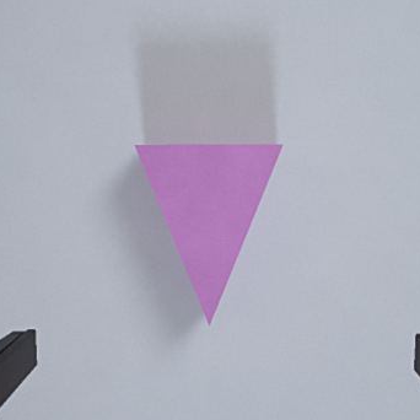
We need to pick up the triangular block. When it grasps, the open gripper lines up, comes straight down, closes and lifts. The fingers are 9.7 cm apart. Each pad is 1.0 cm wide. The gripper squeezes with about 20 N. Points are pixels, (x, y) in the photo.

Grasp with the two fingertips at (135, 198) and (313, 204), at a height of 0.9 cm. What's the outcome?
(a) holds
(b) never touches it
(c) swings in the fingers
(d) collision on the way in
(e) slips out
a
